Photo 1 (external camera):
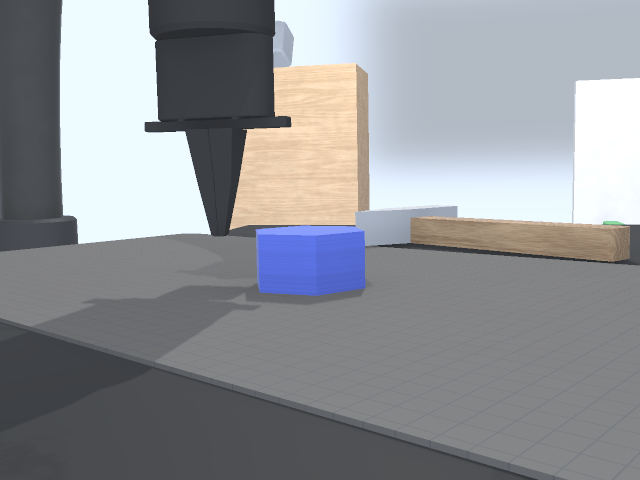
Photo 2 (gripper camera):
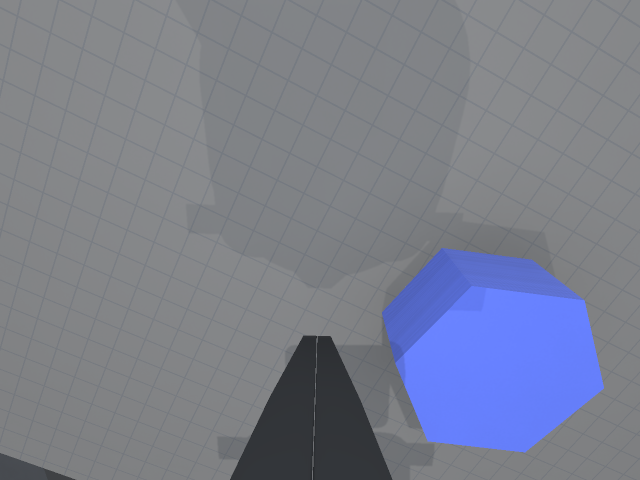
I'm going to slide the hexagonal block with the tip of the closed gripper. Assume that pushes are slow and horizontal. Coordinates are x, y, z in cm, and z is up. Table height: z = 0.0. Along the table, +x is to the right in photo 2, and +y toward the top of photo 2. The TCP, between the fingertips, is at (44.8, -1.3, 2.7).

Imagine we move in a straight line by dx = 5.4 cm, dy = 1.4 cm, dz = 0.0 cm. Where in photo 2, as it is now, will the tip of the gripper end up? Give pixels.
(493, 302)

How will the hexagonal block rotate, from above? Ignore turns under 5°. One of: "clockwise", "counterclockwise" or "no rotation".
clockwise

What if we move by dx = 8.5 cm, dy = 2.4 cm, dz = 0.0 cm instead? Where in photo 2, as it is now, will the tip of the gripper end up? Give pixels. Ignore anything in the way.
(603, 273)
